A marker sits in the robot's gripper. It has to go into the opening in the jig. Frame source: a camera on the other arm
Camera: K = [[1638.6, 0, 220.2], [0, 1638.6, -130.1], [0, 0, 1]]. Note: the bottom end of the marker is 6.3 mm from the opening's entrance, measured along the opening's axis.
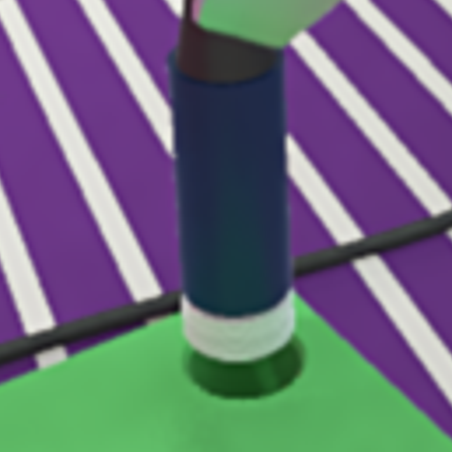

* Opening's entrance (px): [244, 357]
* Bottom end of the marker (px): [239, 329]
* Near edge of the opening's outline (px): [246, 395]
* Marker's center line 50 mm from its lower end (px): [226, 62]
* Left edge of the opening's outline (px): [187, 360]
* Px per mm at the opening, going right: 6.0
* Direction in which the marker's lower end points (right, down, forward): [0.04, 0.93, 0.37]
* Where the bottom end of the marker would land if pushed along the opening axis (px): [240, 360]
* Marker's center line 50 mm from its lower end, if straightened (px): [226, 62]
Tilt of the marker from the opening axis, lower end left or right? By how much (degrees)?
0°
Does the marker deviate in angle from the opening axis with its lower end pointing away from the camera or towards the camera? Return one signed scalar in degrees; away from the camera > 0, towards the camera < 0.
0
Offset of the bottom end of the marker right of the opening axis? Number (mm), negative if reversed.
-1
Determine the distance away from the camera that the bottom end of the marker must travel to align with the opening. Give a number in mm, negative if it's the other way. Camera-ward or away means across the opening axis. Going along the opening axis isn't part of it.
1
